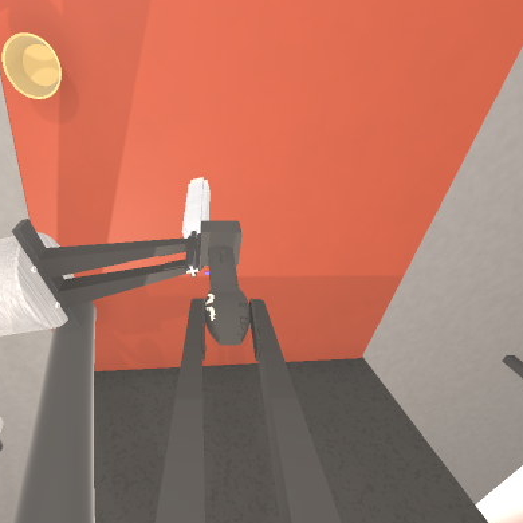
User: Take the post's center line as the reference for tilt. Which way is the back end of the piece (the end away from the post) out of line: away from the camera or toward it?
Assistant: Away from the camera

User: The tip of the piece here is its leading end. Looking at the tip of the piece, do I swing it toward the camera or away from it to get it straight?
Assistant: Away

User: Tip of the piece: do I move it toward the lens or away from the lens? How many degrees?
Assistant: Away from the lens, 2°

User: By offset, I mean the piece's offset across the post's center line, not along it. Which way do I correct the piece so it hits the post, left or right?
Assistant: left

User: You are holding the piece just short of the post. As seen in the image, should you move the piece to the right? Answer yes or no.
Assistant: No

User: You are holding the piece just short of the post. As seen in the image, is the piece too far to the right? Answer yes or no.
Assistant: Yes

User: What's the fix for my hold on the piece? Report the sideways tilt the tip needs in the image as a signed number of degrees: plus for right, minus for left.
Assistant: 3°

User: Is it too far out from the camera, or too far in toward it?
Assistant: Too far in toward the camera, 28 mm.

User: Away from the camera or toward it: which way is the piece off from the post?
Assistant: toward

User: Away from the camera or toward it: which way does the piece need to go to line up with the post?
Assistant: away

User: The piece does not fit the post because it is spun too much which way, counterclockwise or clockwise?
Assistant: clockwise

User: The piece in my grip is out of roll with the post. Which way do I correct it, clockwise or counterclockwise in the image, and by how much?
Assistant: Counterclockwise, by 14°.

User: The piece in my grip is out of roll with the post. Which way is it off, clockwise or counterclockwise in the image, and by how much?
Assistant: Clockwise, by 14°.
